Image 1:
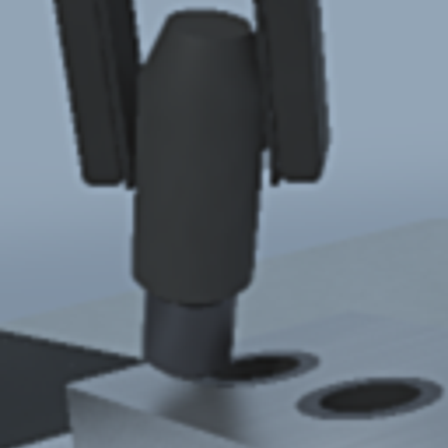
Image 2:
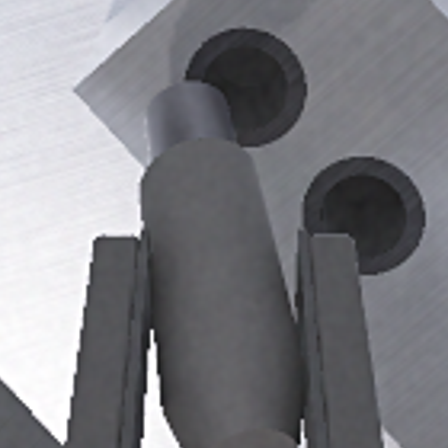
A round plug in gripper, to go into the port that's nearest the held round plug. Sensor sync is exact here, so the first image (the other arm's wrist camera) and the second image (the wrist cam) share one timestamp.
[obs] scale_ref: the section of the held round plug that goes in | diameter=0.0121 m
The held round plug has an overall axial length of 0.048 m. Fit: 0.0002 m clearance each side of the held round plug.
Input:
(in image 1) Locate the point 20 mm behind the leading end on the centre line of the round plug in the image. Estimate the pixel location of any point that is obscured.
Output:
[195, 230]

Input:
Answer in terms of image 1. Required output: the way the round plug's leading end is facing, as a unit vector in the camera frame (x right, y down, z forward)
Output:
[-0.13, 0.89, 0.43]

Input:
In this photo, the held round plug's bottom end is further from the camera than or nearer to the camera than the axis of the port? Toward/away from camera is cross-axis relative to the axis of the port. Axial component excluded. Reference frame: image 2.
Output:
Further

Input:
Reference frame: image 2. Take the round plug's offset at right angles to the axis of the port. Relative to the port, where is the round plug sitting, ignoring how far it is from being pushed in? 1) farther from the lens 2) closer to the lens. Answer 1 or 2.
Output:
1

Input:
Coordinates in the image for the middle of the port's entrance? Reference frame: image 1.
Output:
[254, 368]

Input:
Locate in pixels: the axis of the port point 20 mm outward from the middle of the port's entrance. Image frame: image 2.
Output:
[238, 159]

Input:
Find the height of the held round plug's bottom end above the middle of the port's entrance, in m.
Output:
0.0021 m

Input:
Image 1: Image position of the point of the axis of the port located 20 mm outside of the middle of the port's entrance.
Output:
[238, 222]

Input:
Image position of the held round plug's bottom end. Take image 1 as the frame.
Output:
[186, 362]

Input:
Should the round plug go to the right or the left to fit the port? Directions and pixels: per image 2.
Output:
It should go to the right.

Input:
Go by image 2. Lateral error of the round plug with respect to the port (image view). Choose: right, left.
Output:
Left

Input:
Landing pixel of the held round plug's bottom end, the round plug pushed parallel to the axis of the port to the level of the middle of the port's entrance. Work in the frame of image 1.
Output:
[188, 377]

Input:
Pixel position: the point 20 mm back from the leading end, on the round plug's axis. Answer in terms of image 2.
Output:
[205, 223]

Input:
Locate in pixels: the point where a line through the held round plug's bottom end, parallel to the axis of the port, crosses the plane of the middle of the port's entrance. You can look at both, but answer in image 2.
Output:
[186, 99]

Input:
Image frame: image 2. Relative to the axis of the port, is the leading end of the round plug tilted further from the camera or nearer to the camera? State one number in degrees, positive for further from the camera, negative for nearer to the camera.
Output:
-16.1

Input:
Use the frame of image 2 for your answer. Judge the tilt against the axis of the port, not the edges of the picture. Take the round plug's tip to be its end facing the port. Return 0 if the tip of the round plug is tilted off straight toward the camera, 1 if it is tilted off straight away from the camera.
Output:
0

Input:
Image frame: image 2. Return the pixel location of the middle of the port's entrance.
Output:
[245, 87]

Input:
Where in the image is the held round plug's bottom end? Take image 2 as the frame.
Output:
[185, 105]
